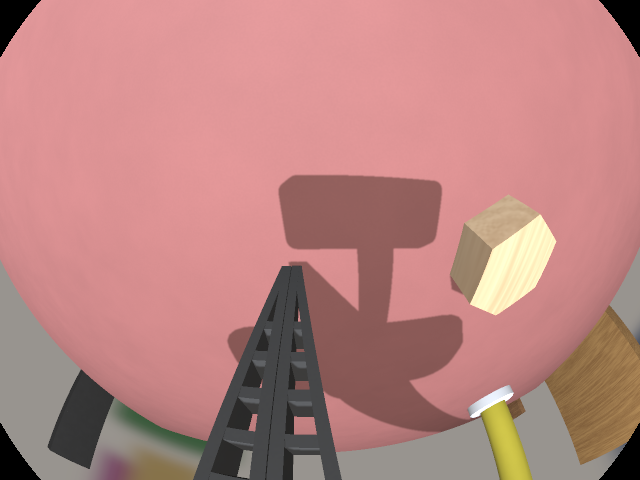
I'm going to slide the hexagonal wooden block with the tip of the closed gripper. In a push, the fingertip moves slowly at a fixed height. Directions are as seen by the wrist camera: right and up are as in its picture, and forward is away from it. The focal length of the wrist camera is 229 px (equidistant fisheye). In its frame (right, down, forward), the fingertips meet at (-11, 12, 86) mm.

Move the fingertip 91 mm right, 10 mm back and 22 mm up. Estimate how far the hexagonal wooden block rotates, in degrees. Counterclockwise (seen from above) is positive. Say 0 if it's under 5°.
-30

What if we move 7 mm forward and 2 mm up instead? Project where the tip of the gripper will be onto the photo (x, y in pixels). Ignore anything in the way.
(294, 265)

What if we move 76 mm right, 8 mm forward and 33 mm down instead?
(452, 331)

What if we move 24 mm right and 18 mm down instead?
(353, 317)

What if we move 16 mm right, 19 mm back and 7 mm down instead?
(339, 304)

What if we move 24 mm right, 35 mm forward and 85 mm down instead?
(341, 395)
